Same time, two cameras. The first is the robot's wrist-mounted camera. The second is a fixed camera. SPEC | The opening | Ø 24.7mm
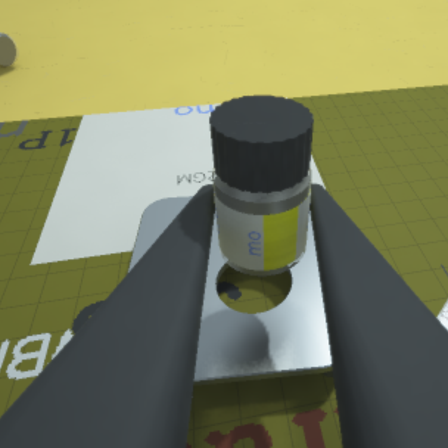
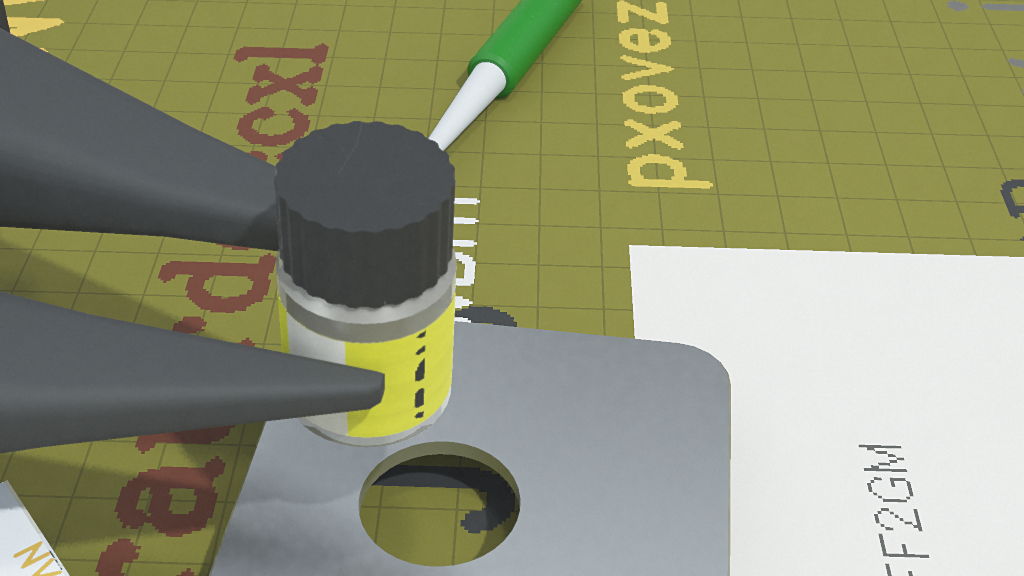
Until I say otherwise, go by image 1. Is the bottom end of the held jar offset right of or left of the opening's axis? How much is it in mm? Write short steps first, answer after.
Lower end at (263, 248), opening at (254, 280)
Gap along the axis ≈ 25.1 mm
Pushed straight in, it lands at (265, 303)
Its miss has a component of 10.1 px right
Scale that way ≈ 3.19 px/mm
Offset = 10.1 / 3.19 = 3.2 mm
Answer: right, 3.2 mm
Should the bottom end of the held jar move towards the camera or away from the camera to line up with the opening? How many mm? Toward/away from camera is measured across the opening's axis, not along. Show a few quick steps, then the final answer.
Image 1: lower end at (263, 248), opening at (254, 280)
Image 2: lower end at (368, 394), opening at (439, 501)
Let g be the gap along the axis, d the offset away from image 1's camera, and s the offset to the right in image 1
s ≈ 3.2 mm
In image 1 it looks 8.1 mm out along the axis: 0.61 g + 0.79 d - 0.02 s = 8.1
In image 2 it looks -9.5 mm across the axis (right is positive): 0.98 d - 0.18 s = -9.5
Solving: g = 25.2 mm, d = -9.1 mm
Answer: away, 9.1 mm
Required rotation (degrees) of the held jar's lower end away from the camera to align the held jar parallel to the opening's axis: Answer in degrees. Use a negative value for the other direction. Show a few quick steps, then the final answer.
If it were straight, the held jar would be seen about 42° from end-on
It's seen about 45° from end-on
Its top leans 45 - 42 = 3° away from the camera, so its lower end points towards the camera
Answer: 3
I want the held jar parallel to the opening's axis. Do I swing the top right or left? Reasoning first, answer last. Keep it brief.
Lower end at (263, 248)
30 mm back along its center line: (262, 152)
If it were straight, that would be at (258, 156)
The difference has a component of 3.8 px right
At about 4.54 px/mm, that's 3.8 / 4.54 = 0.8 mm
Its top leans asin(0.8 / 30) = 2° that way, so its lower end points left
Answer: left
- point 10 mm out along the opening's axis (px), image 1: (252, 260)
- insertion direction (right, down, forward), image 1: [-0.02, 0.76, 0.65]
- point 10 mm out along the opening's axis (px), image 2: (438, 456)
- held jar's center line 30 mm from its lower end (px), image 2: (366, 229)
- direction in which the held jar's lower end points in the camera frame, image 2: [-0.06, 0.73, 0.68]
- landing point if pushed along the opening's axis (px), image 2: (377, 510)
